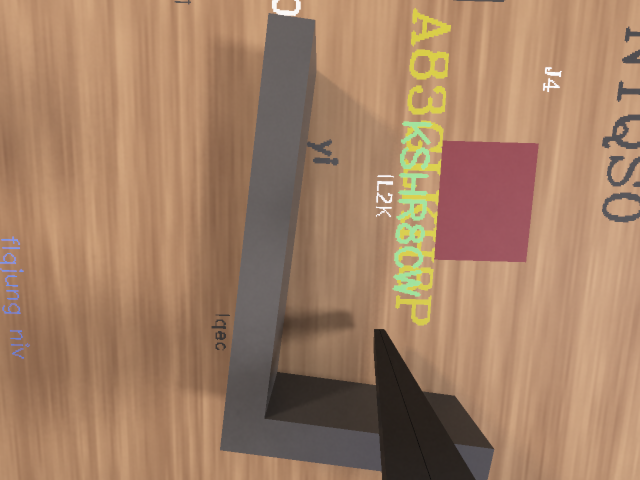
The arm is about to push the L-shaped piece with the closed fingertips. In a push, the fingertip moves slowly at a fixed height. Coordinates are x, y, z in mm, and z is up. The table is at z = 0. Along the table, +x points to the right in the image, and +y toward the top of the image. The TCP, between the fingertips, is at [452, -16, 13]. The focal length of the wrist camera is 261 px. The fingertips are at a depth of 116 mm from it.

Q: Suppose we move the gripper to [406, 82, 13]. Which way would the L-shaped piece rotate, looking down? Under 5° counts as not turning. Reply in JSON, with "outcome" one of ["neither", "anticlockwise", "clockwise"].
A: {"outcome": "anticlockwise"}

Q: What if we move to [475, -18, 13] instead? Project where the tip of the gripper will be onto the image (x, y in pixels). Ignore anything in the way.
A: [430, 339]
